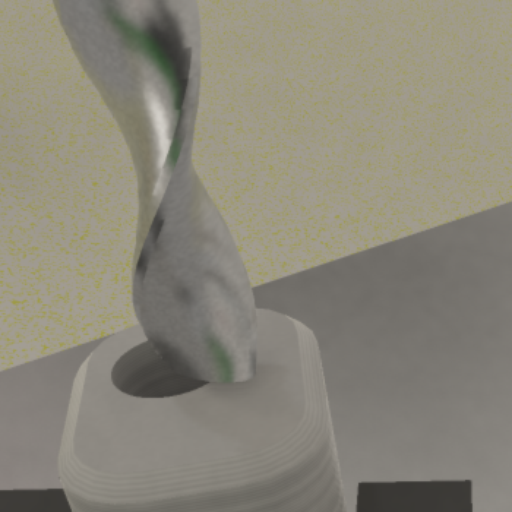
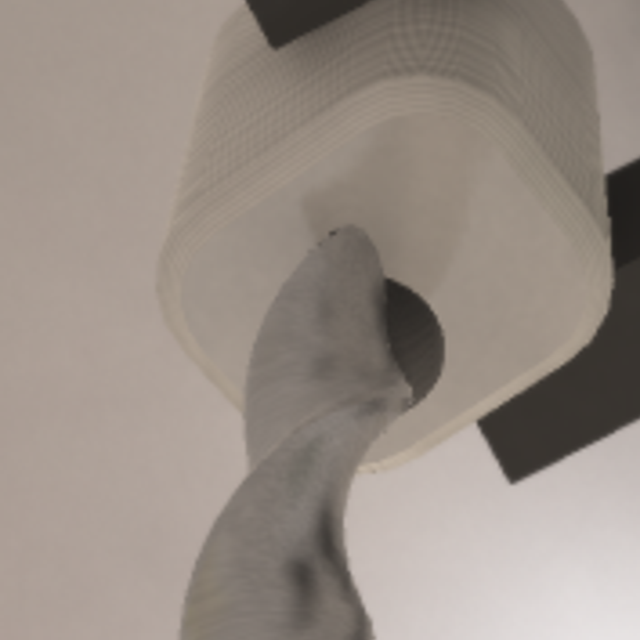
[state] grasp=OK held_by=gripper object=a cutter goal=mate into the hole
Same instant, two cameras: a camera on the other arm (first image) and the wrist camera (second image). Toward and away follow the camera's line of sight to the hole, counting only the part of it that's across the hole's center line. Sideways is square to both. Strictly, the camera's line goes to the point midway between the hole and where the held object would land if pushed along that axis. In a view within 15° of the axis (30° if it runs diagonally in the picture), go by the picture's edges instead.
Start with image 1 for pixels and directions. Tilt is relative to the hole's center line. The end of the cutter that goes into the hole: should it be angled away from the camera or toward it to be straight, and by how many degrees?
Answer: Away from the camera, 3°
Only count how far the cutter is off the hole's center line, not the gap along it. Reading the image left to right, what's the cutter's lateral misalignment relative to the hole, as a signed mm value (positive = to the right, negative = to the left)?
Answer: +3.3 mm
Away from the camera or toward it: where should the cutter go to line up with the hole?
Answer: Away from it
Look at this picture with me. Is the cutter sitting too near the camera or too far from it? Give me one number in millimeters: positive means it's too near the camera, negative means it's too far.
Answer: +2.5 mm
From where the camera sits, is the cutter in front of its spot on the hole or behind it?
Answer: in front
